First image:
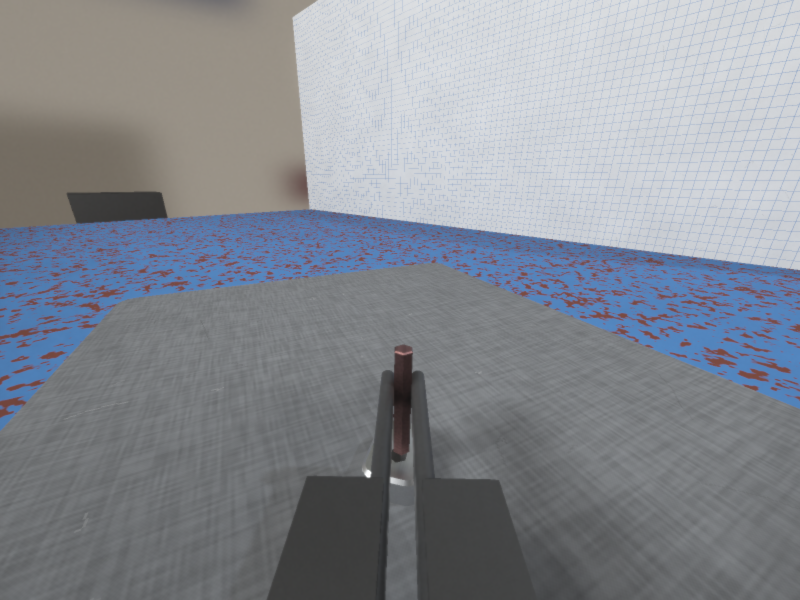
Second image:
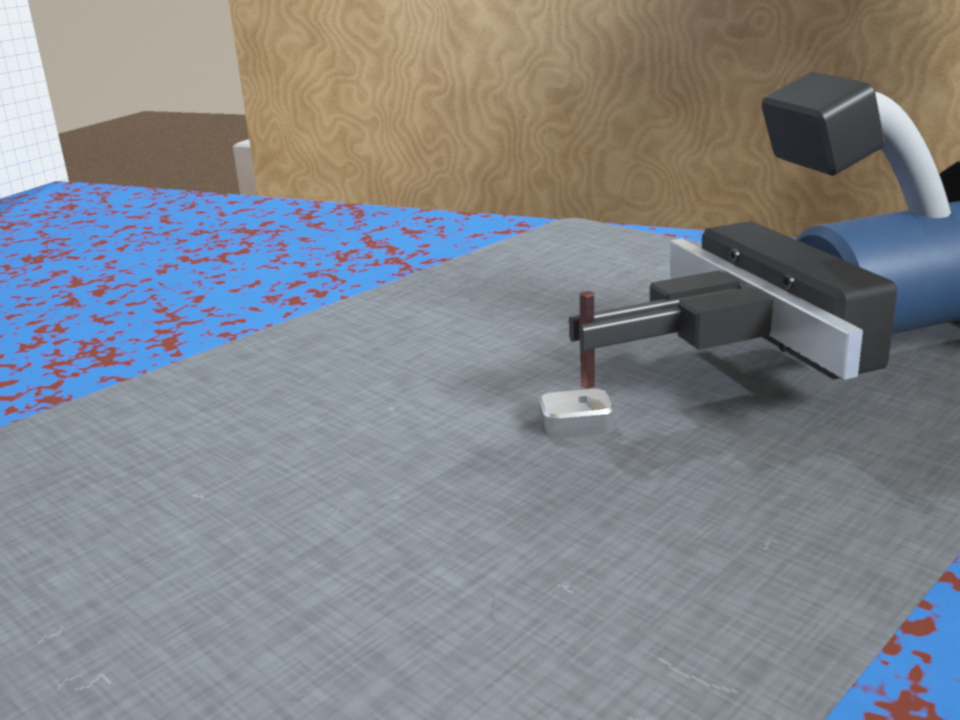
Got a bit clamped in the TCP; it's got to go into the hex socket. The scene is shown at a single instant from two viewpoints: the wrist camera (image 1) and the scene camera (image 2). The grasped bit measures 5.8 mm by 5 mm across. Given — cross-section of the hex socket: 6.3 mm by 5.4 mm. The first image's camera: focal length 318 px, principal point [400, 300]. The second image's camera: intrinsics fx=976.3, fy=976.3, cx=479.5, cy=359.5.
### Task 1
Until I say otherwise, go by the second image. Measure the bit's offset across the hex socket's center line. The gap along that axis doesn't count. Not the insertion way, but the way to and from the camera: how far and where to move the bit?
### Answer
1.7 mm closer to the camera

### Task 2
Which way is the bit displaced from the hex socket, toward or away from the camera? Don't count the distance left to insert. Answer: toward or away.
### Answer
away

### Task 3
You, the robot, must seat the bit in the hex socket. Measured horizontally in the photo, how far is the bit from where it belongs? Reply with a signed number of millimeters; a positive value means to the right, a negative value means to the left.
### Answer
+1.3 mm

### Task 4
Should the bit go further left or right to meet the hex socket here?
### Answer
left

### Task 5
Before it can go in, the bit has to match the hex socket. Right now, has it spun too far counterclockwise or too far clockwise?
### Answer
counterclockwise

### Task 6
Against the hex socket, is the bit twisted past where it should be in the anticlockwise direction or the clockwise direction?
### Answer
anticlockwise

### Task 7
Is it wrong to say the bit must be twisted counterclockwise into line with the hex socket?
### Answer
Yes
